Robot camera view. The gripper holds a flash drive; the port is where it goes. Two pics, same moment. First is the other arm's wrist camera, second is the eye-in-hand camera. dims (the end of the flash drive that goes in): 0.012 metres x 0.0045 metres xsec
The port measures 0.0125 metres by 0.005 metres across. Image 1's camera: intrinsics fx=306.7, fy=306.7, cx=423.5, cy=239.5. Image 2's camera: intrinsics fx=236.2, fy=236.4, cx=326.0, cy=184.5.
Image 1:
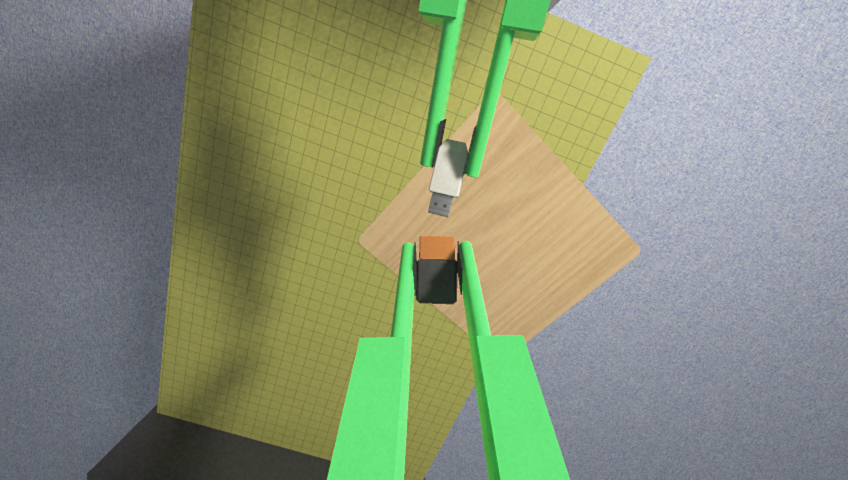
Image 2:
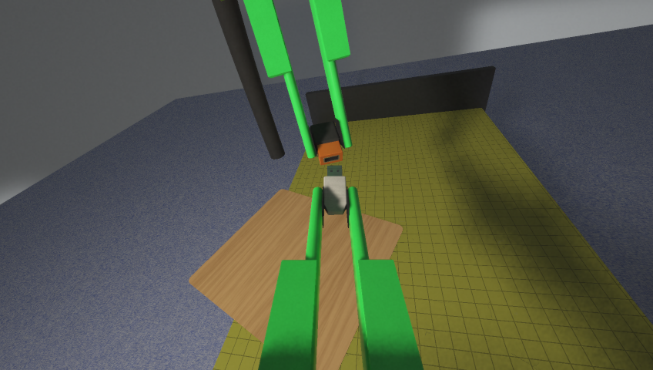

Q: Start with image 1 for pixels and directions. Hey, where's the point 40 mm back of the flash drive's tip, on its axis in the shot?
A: (455, 146)

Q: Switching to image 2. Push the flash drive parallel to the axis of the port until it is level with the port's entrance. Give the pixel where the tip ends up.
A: (331, 155)

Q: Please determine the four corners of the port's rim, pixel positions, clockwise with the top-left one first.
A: (324, 158), (338, 155), (338, 159), (324, 162)

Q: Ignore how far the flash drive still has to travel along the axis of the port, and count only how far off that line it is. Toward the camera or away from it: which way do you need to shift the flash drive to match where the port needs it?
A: Away

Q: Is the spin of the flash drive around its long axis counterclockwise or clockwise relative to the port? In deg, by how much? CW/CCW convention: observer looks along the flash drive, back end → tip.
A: Can't tell exactly from this view: probably between 9° clockwise and 20° counterclockwise. A closer look or another angle would help.

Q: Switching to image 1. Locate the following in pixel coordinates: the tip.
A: (438, 215)

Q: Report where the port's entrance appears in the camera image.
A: (437, 236)

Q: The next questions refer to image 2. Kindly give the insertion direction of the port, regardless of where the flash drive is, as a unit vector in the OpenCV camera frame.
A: [-0.22, -0.82, 0.52]

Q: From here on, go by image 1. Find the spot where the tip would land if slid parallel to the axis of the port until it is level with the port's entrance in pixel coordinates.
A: (437, 236)

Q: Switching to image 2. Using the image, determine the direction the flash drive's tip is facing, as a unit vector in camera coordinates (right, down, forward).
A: [0.00, -0.83, 0.56]

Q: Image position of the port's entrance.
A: (331, 158)

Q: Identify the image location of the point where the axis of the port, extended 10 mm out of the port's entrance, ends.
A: (334, 167)

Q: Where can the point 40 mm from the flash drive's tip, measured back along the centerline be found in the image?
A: (335, 210)

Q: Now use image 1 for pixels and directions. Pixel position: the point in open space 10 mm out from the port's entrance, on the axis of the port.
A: (438, 219)

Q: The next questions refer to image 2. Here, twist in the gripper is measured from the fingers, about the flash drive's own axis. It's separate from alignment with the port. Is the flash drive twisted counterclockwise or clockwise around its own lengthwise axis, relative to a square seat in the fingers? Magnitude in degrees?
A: Unclear from this view: somewhere between 17° clockwise and 11° counterclockwise. I'd look again from closer, or from another side.

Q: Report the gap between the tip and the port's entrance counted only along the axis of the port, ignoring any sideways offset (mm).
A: 12.2 mm

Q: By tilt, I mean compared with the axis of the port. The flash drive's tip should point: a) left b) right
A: a

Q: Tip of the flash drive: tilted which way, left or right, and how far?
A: 13° to the right

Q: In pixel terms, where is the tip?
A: (334, 166)

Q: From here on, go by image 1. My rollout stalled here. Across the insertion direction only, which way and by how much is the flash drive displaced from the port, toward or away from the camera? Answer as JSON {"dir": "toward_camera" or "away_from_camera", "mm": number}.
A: {"dir": "toward_camera", "mm": 4.3}
